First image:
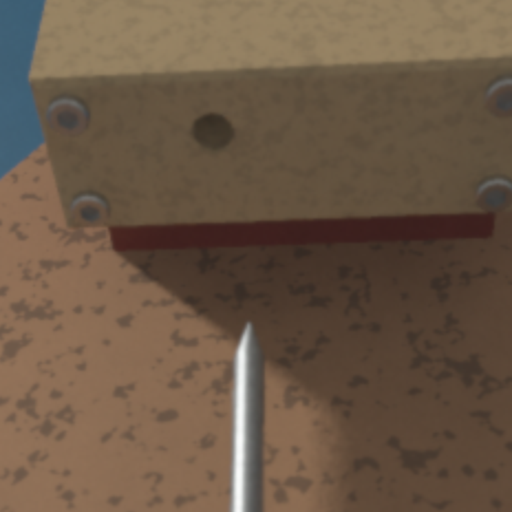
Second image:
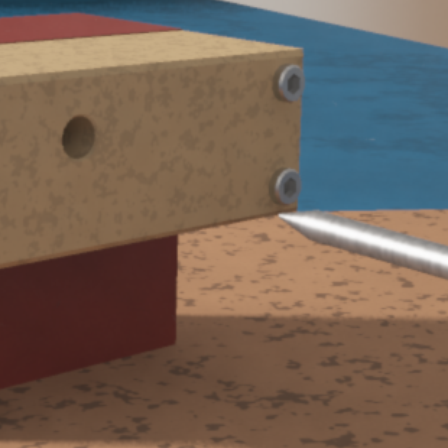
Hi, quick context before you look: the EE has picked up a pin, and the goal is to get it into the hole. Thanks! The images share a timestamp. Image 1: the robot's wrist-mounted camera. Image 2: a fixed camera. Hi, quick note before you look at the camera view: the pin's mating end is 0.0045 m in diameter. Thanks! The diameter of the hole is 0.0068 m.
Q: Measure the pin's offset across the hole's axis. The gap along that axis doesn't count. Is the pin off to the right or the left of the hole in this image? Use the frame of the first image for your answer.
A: The right

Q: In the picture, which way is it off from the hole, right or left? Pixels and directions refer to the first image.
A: right

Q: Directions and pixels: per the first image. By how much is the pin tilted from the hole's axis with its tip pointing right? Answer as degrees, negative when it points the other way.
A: -1

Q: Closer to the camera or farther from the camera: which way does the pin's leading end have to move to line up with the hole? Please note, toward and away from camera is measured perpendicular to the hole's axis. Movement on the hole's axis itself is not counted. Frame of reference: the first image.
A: Closer

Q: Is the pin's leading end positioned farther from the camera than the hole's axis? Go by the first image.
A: Yes

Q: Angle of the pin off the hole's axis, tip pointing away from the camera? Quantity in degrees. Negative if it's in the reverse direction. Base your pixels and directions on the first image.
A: -2

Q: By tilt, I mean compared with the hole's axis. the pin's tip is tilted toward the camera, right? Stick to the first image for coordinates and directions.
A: yes

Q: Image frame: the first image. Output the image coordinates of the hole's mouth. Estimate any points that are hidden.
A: (213, 133)

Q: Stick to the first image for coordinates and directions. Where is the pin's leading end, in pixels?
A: (250, 324)

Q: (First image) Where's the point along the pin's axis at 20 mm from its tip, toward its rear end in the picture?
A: (248, 429)

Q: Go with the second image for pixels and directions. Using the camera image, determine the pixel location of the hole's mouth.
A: (80, 137)

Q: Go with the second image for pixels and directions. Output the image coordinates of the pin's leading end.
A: (280, 215)

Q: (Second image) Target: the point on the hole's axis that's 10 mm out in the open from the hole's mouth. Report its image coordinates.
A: (123, 147)

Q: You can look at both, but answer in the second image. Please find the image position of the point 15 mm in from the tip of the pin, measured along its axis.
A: (358, 237)

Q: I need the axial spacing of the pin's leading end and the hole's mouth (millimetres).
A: 36.8

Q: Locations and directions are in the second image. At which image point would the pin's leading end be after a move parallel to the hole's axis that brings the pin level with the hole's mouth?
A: (111, 176)

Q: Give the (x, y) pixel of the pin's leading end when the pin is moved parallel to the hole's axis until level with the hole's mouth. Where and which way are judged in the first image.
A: (256, 167)
